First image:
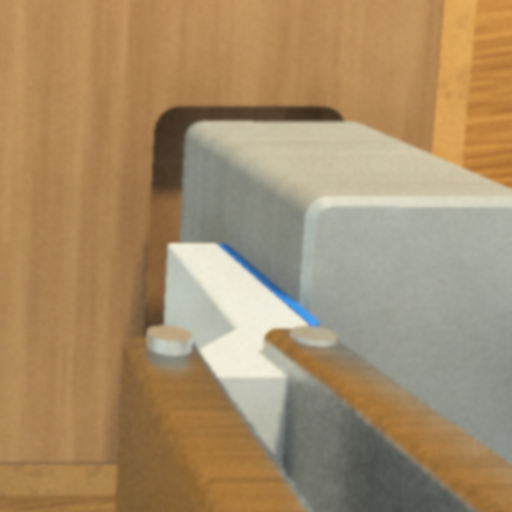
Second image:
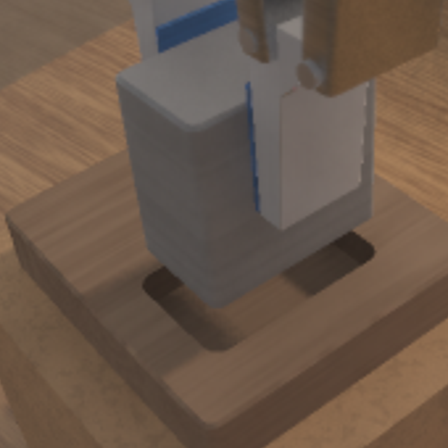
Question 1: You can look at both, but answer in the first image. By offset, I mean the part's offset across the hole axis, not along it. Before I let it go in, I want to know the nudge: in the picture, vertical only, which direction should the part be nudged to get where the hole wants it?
Down
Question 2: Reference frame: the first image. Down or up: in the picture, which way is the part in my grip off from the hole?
up
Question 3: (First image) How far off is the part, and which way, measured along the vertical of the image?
1.3 mm toward the top
